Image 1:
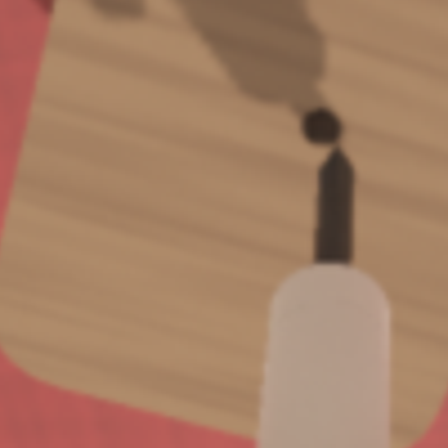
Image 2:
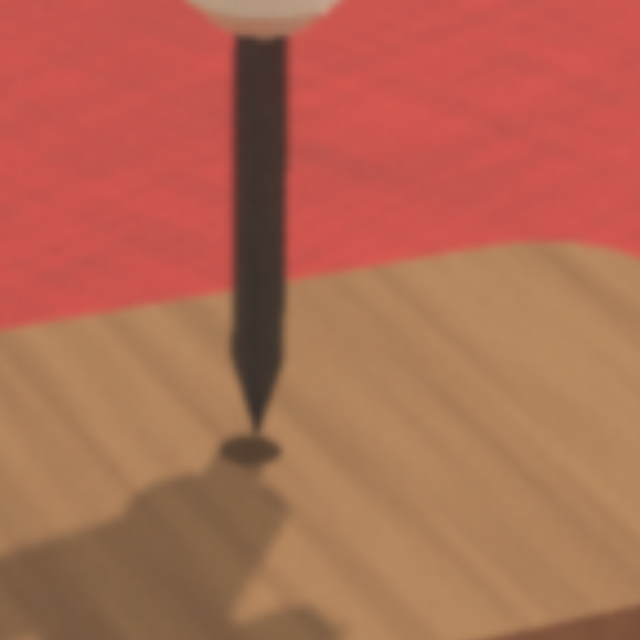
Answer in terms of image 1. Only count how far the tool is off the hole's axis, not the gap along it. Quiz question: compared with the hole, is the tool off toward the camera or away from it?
Away from it

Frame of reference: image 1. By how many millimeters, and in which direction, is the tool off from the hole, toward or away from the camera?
2.0 mm away from the camera

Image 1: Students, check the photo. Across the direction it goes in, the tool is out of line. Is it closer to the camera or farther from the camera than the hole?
Farther

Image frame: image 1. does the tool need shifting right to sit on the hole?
no

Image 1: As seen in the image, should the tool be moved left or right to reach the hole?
Left
